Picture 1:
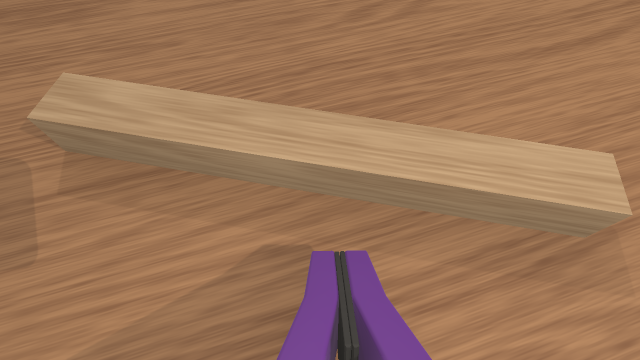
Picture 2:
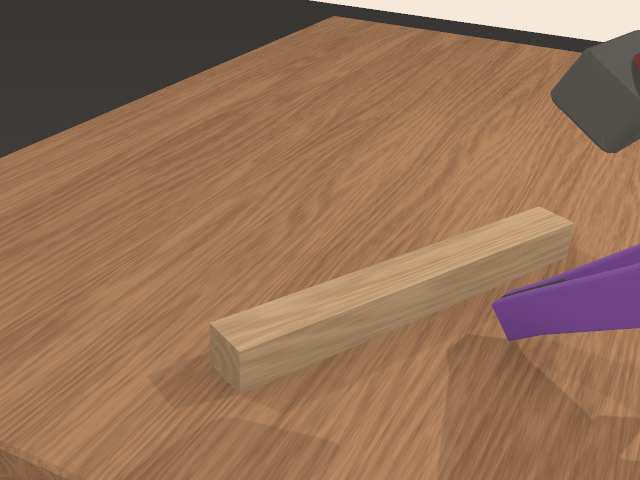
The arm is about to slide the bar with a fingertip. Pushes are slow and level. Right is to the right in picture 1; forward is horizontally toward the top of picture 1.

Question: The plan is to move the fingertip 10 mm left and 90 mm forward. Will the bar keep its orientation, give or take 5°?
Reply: No.

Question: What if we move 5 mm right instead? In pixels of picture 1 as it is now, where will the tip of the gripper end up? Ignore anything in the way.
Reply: (354, 276)

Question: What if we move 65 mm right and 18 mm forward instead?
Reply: (518, 225)
